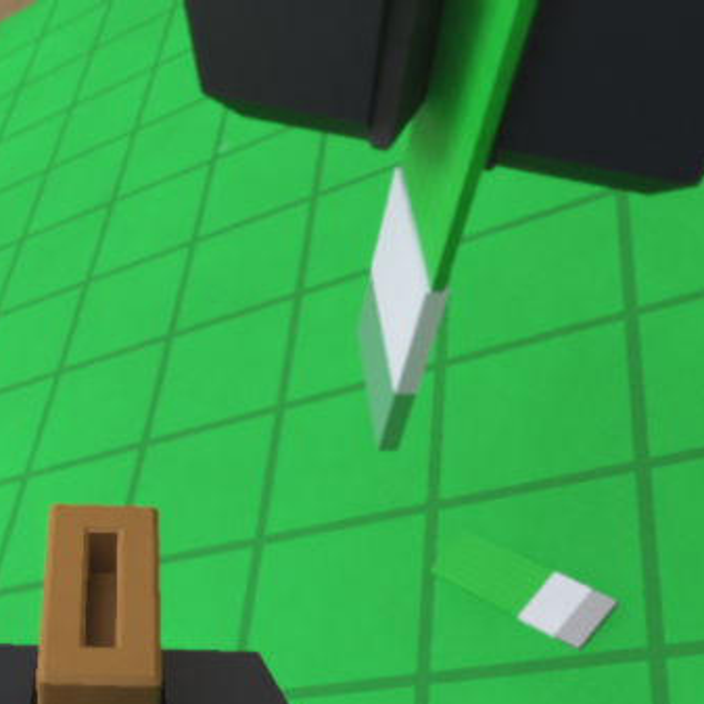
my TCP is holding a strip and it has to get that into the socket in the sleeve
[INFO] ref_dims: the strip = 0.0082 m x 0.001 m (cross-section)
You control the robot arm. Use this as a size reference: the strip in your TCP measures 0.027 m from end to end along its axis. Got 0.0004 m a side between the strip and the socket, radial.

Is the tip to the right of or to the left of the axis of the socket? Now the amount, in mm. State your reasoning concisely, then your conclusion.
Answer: Tip at (376, 387), socket at (102, 583)
Gap along the axis ≈ 15.3 mm
Pushed straight in, it lands at (328, 594)
Its miss has a component of 226.2 px to the right
Scale that way ≈ 17.17 px/mm
Offset = 226.2 / 17.17 = 13.2 mm
So: Right, 13.2 mm

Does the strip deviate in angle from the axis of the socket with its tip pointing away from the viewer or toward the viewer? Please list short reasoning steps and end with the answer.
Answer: Tip at (376, 387)
10 mm back along its center line: (421, 226)
If it were straight, that would be at (418, 206)
The difference has a component of 17.6 px toward the viewer
At about 11.76 px/mm, that's 17.6 / 11.76 = 1.5 mm
Its tail end leans asin(1.5 / 10) = 9° that way, so its tip points away from the viewer
So: Away

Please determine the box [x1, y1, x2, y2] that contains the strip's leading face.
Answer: [356, 329, 397, 451]

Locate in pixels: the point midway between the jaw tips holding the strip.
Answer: (450, 128)

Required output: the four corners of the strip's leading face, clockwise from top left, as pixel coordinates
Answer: (356, 329), (375, 329), (397, 451), (377, 451)

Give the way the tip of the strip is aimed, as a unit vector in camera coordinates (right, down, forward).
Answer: [0.00, 0.61, 0.79]

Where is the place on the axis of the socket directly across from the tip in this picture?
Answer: (108, 376)
